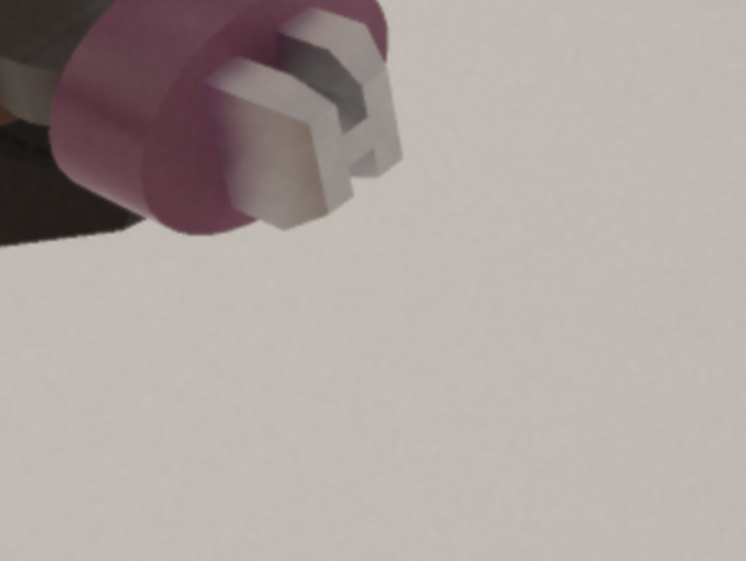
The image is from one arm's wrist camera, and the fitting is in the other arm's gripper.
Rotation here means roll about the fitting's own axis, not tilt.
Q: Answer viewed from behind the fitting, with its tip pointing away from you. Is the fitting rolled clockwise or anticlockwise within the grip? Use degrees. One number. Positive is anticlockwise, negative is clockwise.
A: -14

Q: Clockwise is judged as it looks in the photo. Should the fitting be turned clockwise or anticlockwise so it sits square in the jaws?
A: Clockwise

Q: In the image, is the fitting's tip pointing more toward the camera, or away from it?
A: Toward

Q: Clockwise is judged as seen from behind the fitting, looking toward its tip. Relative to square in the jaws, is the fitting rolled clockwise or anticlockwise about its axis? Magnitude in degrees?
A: Clockwise, 14°

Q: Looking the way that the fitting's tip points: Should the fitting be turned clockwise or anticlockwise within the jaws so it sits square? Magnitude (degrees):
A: Anticlockwise, 14°
